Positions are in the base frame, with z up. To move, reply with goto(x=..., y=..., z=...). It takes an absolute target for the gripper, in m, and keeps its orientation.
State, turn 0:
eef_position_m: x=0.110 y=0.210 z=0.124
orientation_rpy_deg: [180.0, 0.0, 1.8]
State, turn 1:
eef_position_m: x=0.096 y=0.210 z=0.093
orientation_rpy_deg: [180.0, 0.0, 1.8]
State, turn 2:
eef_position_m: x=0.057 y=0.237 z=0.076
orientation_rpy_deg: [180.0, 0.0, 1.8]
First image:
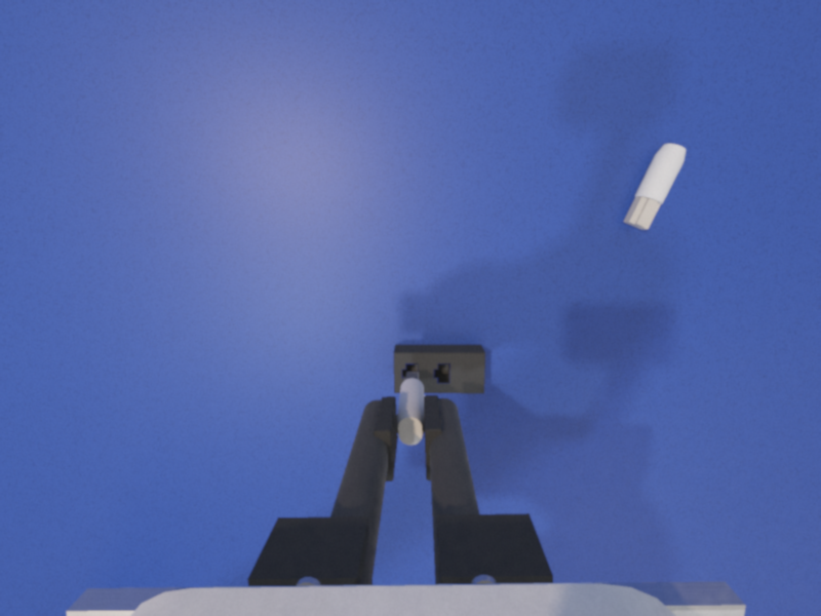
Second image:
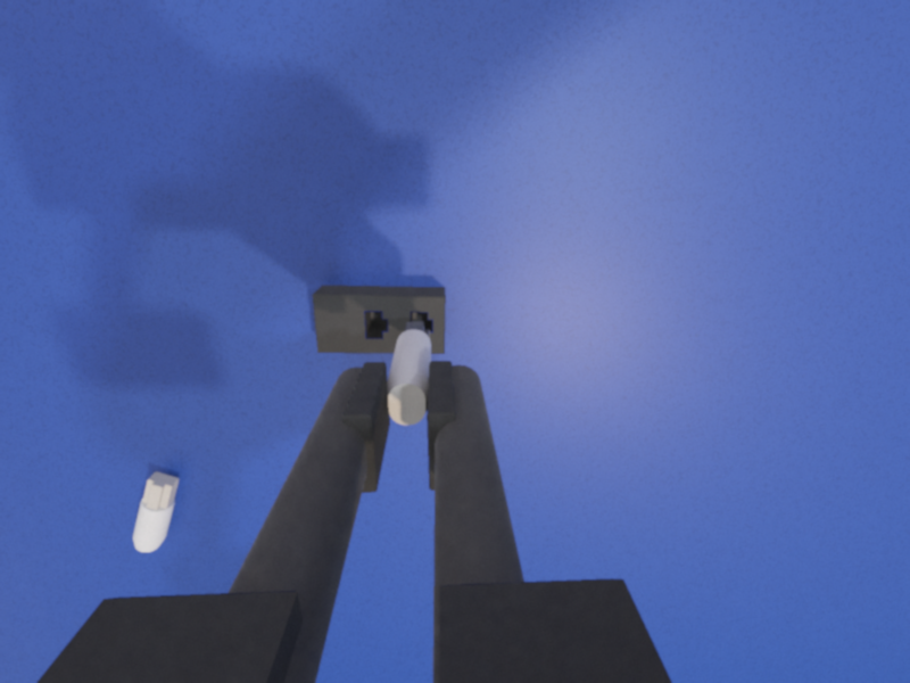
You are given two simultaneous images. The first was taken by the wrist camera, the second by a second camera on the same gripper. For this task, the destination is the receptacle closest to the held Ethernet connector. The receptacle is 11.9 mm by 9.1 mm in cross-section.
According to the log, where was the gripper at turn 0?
x=0.110 y=0.210 z=0.124
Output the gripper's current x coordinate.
0.057 m
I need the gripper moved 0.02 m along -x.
goto(x=0.037, y=0.237, z=0.076)
